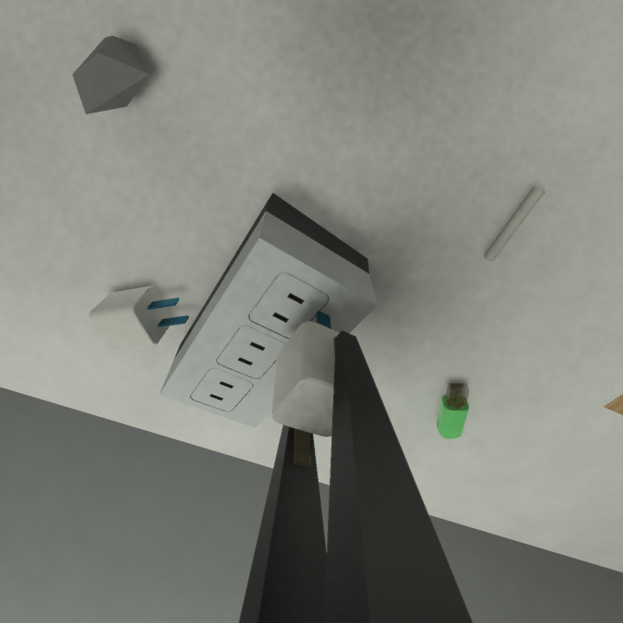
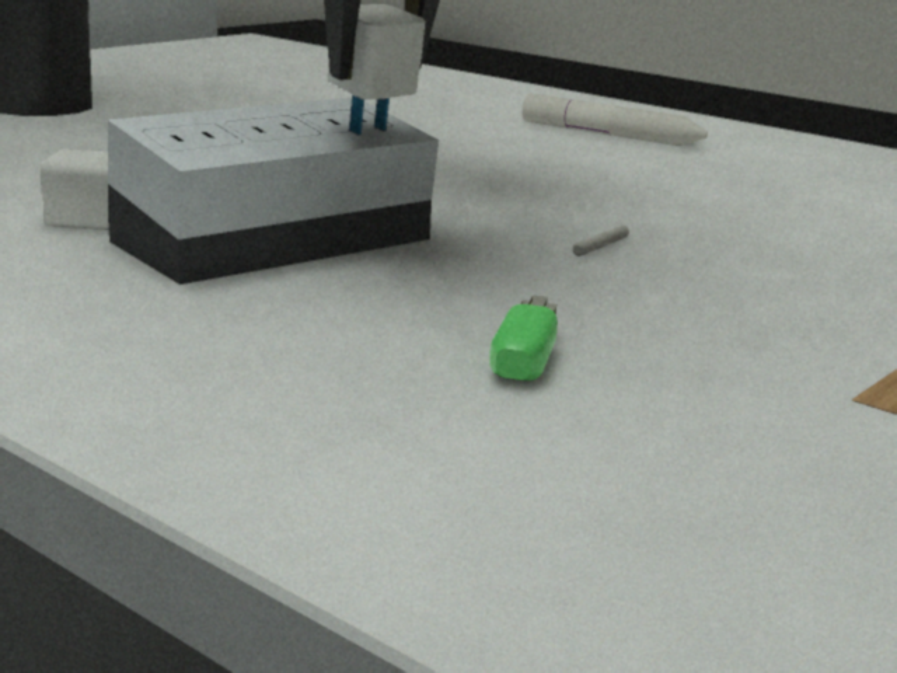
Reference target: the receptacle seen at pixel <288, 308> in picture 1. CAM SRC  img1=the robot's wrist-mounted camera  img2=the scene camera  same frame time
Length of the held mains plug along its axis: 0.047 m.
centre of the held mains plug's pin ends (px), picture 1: [315, 322]
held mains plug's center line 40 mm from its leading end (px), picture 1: [318, 395]
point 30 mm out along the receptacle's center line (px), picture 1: [284, 358]
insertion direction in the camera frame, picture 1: [-0.02, -0.62, 0.78]
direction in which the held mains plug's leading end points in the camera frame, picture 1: [-0.03, -0.63, 0.78]
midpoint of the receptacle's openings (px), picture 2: [346, 120]
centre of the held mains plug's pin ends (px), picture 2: [367, 131]
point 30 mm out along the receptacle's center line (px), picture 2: [353, 47]
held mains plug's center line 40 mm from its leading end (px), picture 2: [377, 31]
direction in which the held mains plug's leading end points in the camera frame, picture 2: [-0.13, 0.88, 0.45]
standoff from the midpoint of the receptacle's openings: 0.2 mm
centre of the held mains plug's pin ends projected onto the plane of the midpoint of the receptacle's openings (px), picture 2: [367, 131]
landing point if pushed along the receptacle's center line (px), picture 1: [315, 322]
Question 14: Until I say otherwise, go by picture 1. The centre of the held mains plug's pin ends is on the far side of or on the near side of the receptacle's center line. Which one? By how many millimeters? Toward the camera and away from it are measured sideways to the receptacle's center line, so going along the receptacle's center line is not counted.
far side, 8.0 mm
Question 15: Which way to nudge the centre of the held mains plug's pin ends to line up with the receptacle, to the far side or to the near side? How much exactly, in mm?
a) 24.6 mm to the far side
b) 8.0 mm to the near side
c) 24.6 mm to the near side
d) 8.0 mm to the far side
b
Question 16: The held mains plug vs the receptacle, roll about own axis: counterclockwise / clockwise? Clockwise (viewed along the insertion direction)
counterclockwise
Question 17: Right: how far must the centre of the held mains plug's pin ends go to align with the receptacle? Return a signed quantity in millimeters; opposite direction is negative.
-12.6
